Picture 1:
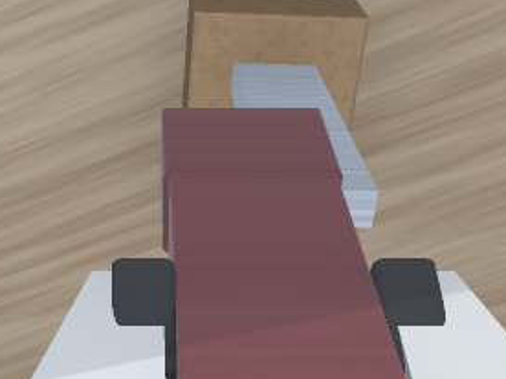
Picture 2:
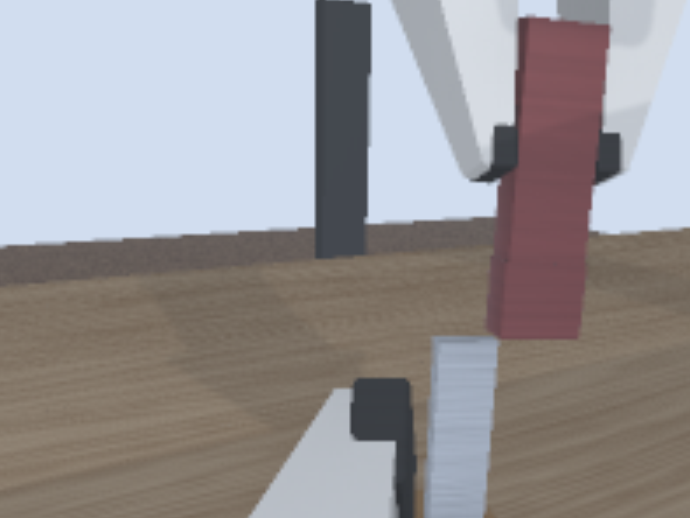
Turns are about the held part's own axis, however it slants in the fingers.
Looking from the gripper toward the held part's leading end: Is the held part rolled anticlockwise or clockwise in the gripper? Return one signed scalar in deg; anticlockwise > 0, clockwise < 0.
0
